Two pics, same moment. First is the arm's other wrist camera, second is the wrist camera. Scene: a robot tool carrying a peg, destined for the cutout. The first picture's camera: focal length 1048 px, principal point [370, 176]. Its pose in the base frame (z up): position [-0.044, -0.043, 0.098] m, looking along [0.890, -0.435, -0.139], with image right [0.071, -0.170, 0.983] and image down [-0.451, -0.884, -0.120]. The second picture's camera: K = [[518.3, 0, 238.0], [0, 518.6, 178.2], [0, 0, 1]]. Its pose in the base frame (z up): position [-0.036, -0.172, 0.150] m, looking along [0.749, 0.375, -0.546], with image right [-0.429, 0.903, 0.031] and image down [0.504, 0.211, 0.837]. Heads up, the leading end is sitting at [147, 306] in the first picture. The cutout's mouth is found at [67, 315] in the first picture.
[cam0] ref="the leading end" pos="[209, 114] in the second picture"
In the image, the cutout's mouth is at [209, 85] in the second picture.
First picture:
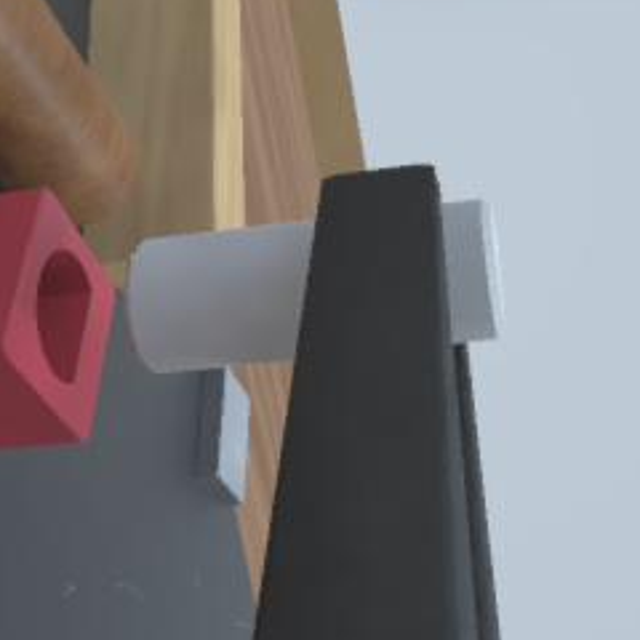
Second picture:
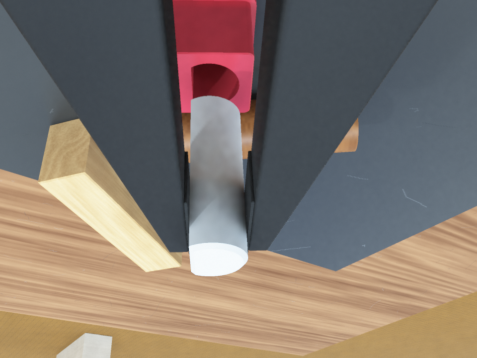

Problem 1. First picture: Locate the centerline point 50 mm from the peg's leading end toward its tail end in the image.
[483, 269]

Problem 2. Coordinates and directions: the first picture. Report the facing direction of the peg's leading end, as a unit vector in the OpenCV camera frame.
[-0.98, 0.12, 0.15]

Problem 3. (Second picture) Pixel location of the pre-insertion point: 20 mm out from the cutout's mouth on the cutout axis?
[209, 132]

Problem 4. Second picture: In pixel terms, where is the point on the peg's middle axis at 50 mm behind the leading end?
[211, 255]

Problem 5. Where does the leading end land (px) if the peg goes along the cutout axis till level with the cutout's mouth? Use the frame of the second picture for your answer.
[209, 85]

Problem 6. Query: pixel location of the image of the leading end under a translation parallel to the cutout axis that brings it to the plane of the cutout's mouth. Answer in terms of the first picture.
[67, 315]

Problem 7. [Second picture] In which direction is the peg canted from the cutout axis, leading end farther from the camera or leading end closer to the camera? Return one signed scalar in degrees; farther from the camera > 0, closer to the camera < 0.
0
